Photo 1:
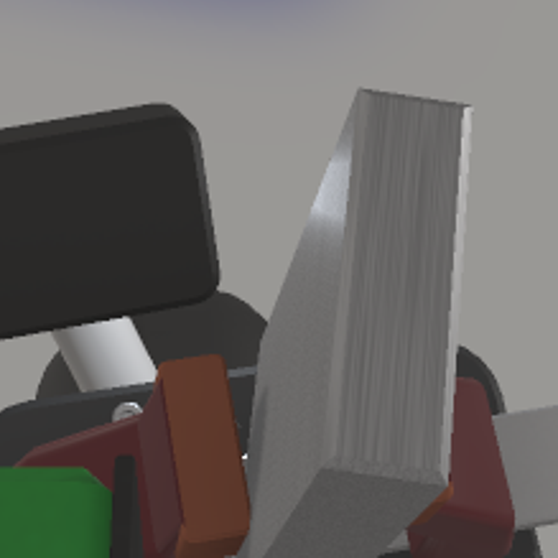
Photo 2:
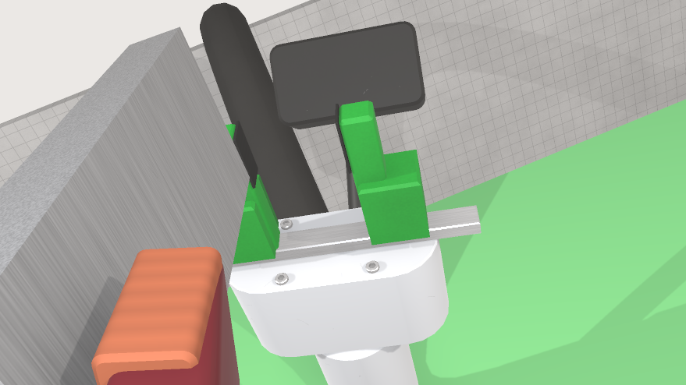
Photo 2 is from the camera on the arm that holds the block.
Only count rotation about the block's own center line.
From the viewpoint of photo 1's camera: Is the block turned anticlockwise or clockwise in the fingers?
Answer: Clockwise

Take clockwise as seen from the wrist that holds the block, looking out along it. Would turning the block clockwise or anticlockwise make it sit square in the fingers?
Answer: Clockwise
